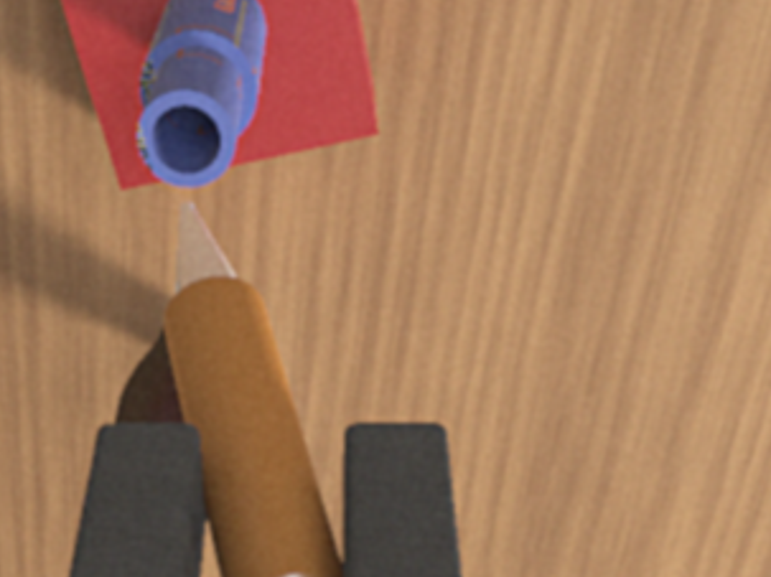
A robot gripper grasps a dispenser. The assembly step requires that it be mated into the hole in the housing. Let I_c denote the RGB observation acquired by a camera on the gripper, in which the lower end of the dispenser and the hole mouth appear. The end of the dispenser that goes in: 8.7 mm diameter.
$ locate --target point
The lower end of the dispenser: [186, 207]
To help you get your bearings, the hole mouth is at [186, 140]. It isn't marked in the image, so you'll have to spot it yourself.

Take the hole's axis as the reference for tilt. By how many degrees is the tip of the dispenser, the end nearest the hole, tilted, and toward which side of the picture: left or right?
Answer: 16° to the left

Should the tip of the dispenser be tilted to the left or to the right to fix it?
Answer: The tip should be tilted to the right.

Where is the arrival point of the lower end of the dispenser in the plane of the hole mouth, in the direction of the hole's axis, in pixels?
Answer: [196, 158]

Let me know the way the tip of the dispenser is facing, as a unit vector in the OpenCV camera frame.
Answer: [-0.20, -0.75, 0.63]

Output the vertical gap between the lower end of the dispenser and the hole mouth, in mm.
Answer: 17.2

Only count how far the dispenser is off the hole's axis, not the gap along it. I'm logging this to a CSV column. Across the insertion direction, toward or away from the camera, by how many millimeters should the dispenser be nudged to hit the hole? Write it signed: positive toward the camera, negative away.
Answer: 2.1

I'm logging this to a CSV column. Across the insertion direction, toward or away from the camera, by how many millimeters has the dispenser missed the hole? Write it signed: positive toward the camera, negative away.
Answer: -2.1

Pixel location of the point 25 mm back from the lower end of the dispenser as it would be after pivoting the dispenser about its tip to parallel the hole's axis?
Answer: [166, 295]

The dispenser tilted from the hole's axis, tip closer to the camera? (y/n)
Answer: yes

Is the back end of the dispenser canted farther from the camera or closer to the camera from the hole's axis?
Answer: farther

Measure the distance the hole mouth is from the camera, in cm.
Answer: 18.6 cm
